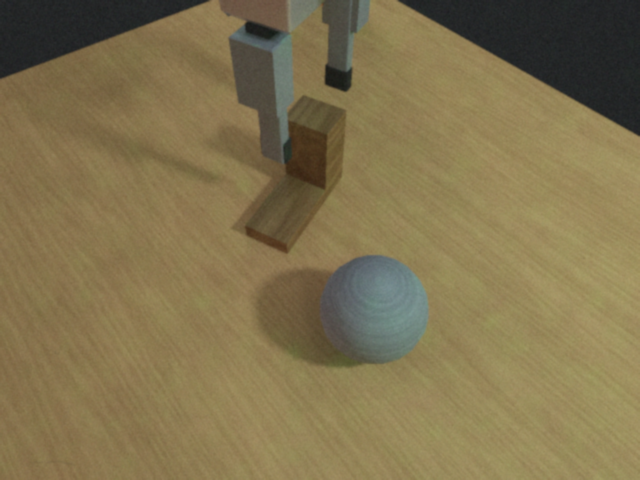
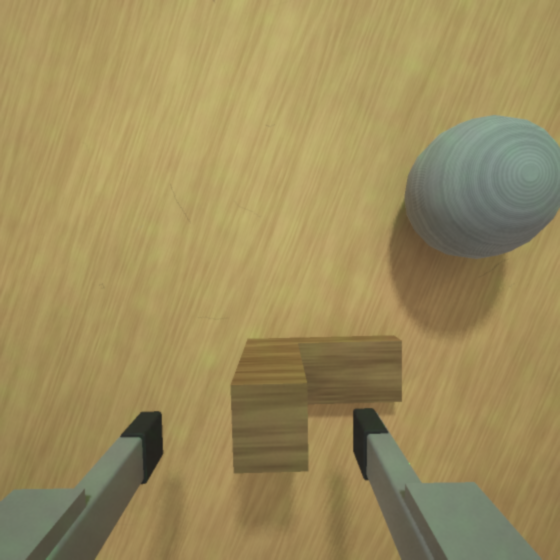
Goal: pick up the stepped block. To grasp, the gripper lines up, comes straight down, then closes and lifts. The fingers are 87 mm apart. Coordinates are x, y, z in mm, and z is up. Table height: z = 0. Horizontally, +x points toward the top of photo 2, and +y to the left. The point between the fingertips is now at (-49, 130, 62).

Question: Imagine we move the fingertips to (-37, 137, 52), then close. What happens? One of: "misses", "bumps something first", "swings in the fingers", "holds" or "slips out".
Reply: holds

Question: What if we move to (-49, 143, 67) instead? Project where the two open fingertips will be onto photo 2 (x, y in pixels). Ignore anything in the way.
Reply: (129, 438) and (325, 436)

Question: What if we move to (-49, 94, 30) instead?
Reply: (247, 400) and (402, 398)

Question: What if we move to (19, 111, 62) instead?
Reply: (202, 285) and (398, 283)
